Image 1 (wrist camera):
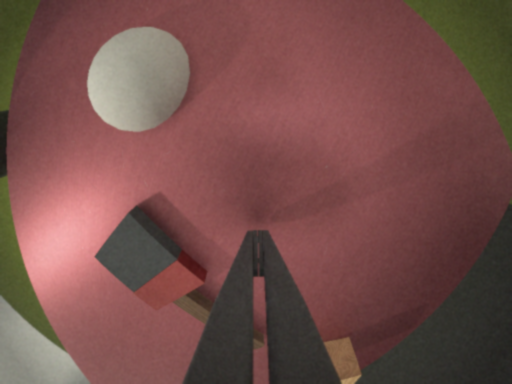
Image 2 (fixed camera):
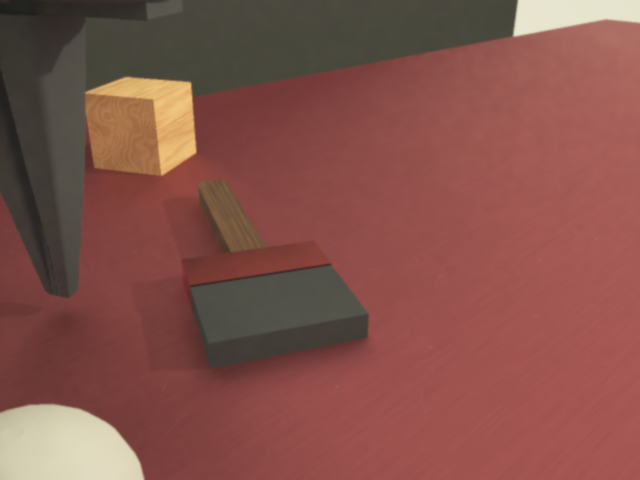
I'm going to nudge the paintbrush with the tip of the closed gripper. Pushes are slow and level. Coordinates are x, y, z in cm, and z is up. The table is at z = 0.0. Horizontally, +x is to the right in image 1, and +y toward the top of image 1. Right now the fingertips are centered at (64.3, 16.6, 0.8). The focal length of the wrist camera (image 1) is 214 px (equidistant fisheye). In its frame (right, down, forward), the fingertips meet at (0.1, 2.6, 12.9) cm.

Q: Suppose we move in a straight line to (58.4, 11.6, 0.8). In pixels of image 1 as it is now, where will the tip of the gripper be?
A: (180, 285)

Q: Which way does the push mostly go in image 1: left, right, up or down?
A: left

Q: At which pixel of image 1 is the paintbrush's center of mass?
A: (173, 288)

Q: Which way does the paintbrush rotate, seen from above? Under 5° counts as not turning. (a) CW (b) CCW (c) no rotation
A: c

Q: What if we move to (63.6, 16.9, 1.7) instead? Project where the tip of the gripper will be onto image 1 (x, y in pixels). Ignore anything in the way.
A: (246, 237)
